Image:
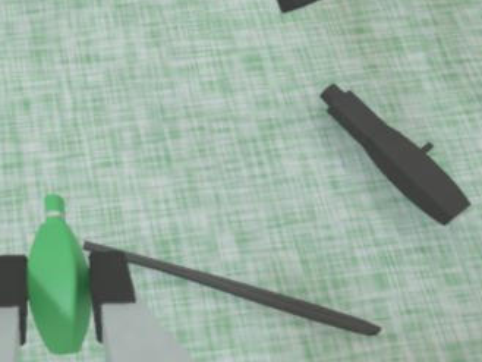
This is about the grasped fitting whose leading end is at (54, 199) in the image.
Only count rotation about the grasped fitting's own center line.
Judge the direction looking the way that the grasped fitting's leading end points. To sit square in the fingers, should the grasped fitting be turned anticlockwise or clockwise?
clockwise
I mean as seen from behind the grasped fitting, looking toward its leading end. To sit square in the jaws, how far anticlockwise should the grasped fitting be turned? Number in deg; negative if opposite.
-18
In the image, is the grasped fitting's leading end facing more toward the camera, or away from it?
away
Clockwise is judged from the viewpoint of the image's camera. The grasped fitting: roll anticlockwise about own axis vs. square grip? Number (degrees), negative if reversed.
18
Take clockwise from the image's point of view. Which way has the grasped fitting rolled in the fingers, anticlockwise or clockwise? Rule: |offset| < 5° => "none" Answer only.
anticlockwise
